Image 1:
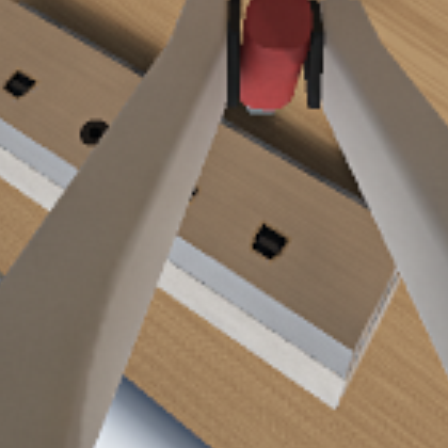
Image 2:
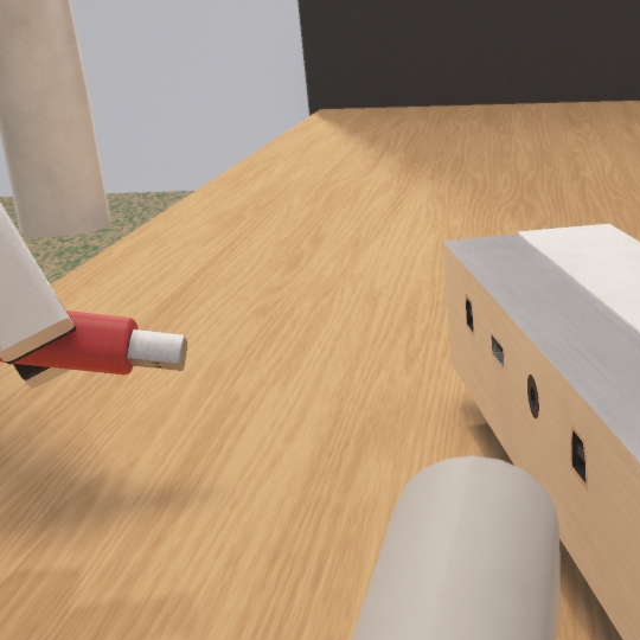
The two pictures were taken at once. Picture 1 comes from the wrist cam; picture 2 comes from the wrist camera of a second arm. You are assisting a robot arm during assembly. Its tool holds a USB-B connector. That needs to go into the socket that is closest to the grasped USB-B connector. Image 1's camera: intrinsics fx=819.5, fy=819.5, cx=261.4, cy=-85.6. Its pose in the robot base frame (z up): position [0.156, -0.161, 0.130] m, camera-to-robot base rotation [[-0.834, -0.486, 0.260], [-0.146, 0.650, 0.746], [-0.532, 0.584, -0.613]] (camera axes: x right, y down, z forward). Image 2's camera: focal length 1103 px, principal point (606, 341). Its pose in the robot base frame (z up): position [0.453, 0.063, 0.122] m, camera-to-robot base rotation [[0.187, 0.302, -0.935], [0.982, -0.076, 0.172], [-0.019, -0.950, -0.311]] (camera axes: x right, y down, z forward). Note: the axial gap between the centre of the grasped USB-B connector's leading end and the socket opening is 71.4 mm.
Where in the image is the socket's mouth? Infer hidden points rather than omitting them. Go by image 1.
(268, 242)

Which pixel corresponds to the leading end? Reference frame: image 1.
(261, 98)

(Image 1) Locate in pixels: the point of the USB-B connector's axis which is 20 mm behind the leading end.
(268, 68)

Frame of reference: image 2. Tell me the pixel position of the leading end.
(183, 352)

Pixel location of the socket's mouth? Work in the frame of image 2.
(469, 314)

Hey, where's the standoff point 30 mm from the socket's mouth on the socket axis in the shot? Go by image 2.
(354, 327)

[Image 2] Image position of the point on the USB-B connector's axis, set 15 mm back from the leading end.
(118, 345)

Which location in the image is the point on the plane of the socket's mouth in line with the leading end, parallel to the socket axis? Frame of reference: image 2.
(473, 320)

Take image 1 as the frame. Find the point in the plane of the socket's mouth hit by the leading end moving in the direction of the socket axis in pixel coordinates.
(253, 232)

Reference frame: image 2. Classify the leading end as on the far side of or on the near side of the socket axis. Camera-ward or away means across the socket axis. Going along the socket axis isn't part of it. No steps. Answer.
near side

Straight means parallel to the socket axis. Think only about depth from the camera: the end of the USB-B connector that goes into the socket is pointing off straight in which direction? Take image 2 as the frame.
Toward the camera

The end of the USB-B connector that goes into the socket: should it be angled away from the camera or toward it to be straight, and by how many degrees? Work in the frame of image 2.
Away from the camera, 6°

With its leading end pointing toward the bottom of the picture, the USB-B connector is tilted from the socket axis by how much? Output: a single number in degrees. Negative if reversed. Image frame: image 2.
+13

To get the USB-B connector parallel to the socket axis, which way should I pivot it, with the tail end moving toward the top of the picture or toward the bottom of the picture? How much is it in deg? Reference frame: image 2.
down, 13 deg

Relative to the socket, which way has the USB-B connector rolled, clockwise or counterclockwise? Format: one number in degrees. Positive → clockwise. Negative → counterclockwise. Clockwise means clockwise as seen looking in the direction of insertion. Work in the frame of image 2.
-32

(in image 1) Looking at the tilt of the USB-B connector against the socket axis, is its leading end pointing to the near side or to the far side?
far side

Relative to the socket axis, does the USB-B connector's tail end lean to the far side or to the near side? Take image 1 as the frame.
near side
